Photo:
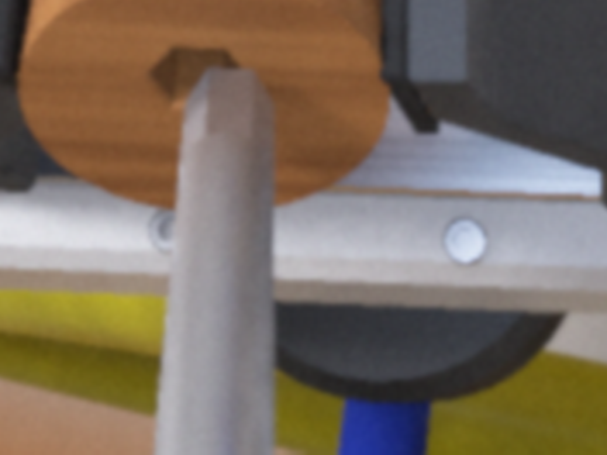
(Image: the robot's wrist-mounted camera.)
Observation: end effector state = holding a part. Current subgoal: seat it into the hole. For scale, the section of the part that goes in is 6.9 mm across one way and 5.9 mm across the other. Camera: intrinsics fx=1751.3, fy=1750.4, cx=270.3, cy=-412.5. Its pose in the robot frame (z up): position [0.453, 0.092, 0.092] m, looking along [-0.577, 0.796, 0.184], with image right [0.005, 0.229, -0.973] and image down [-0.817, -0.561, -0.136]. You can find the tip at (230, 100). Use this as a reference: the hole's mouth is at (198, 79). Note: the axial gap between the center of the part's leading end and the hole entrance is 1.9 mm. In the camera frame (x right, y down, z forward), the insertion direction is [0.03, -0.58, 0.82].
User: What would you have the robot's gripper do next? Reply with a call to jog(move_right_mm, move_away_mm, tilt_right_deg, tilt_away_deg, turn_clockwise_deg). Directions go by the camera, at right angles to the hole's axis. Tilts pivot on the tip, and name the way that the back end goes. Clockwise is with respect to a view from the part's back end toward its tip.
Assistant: jog(-2.6, 0.1, 0, 21, 0)
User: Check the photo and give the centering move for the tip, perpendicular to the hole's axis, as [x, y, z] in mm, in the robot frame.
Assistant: [0.1, -0.5, 2.5]
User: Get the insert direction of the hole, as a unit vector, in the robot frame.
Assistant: [0.00, 0.98, 0.20]
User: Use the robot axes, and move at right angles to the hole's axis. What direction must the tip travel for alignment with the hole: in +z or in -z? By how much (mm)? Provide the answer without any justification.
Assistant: +z, 3 mm
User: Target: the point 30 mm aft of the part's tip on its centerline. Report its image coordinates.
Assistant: (218, 362)
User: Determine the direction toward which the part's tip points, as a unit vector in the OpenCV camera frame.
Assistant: [0.00, -0.25, 0.97]
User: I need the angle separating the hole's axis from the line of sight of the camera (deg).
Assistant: 51.1 degrees
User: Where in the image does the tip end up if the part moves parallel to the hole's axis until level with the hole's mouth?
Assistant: (231, 80)
